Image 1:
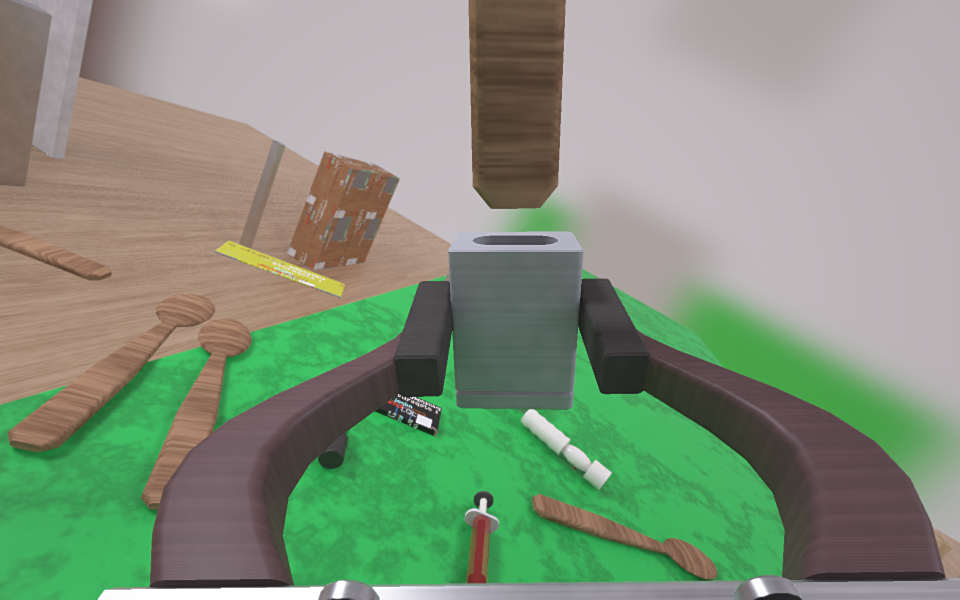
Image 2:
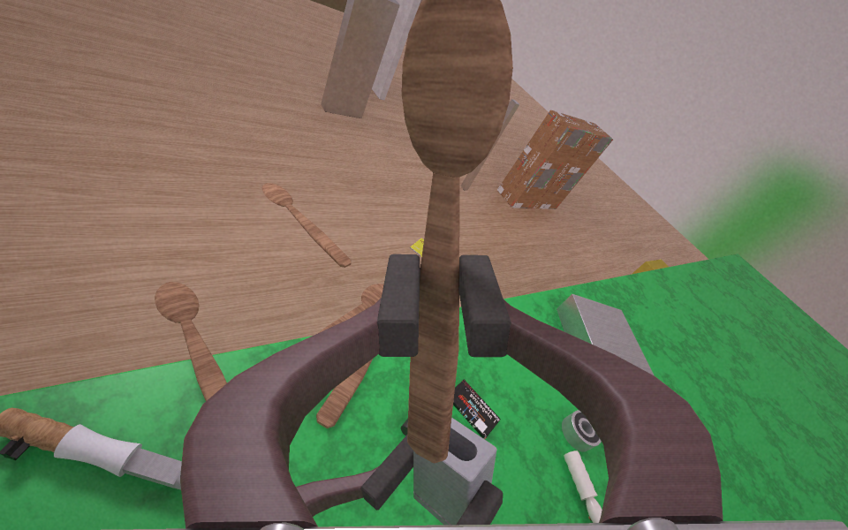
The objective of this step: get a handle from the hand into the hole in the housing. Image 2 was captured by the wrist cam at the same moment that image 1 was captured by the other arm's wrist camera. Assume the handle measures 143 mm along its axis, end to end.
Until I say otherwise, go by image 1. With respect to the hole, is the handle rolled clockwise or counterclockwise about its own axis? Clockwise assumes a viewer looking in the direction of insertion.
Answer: Counterclockwise
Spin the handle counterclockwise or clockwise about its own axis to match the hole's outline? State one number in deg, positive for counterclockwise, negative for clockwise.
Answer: -10
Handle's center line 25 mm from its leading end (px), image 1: (516, 59)
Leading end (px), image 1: (515, 207)
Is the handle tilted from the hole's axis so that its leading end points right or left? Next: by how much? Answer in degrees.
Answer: 0°
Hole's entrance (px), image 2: (454, 442)
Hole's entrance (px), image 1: (515, 240)
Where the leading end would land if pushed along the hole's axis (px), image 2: (426, 473)
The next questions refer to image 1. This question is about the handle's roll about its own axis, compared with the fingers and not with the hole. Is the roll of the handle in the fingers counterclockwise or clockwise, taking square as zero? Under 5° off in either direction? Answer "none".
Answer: Clockwise
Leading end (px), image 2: (426, 454)
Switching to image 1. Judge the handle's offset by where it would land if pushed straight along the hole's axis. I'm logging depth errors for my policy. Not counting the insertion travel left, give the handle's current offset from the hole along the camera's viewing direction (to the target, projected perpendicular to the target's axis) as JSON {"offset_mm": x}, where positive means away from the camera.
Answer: {"offset_mm": -18}
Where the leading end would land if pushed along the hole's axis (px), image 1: (514, 260)
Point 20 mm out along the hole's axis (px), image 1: (515, 150)
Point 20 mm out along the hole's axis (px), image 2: (457, 407)
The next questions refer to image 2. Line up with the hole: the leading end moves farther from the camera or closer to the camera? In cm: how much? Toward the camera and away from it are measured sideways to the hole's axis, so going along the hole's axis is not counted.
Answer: Farther, 1.4 cm
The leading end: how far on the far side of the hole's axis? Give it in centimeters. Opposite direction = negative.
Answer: -1.4
